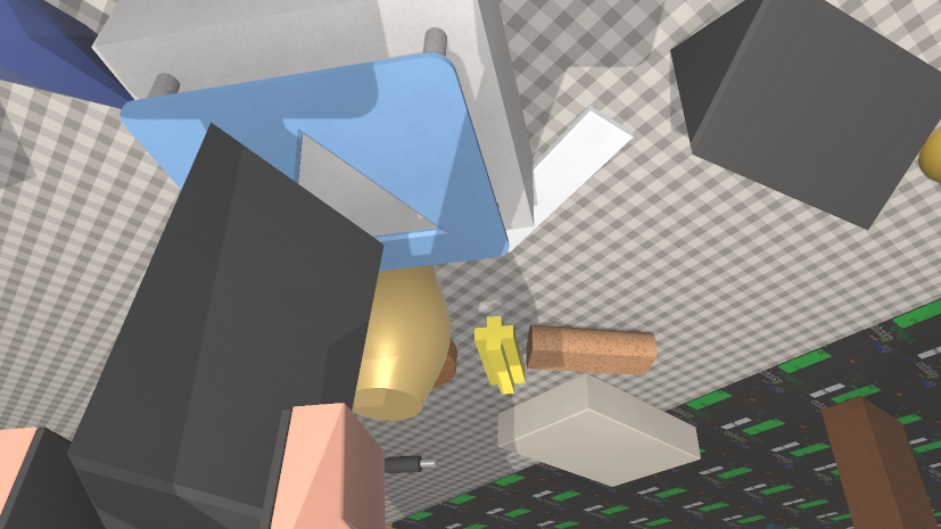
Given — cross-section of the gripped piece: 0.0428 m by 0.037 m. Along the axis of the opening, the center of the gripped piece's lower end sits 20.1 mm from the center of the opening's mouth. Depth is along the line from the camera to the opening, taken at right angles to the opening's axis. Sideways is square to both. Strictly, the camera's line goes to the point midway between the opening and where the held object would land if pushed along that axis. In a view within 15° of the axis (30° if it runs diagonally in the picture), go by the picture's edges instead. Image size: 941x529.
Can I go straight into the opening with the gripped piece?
No. Twist the gripped piece 3.4° counterclockwise, as seen from its rear end. Shift the gripped piece 16.2 mm right and 16.8 mm away from the camera. Then push it straight in.
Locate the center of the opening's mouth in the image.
x=346, y=210
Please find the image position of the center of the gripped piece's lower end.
x=272, y=209
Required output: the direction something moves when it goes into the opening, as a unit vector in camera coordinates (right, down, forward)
[-0.02, -0.84, 0.54]
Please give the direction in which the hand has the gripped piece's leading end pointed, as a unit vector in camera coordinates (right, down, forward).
[0.02, -0.85, 0.53]
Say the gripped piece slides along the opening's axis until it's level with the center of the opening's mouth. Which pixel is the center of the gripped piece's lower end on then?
x=290, y=145
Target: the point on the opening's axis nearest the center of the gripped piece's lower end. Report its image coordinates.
x=335, y=270
